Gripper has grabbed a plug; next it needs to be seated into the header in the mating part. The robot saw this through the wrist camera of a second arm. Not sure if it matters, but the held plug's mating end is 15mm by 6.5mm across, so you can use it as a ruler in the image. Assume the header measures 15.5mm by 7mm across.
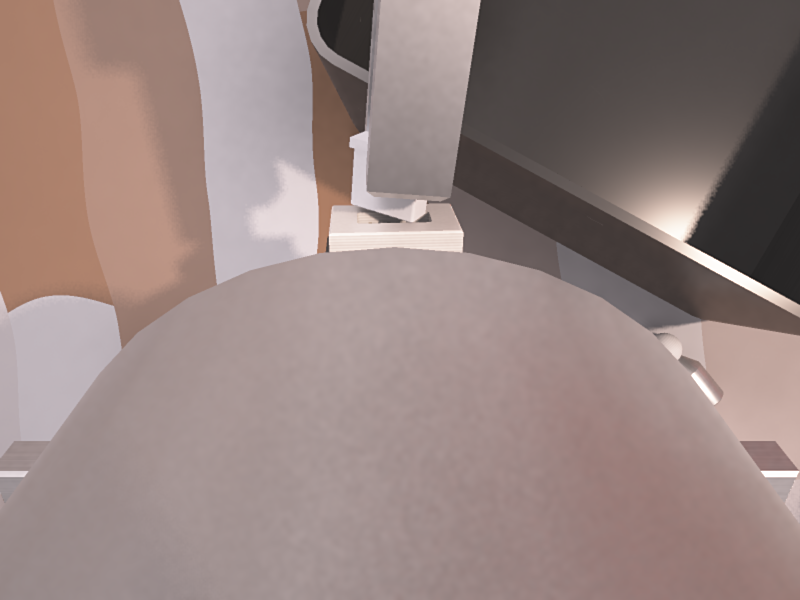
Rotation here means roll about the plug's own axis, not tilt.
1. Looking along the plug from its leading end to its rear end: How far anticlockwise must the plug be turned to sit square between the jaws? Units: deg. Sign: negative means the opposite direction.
-32
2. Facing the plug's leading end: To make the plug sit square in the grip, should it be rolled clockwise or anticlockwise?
clockwise
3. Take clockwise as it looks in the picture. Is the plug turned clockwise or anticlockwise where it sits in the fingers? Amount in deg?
clockwise, 32°
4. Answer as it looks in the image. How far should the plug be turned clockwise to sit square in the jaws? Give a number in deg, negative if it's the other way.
-32
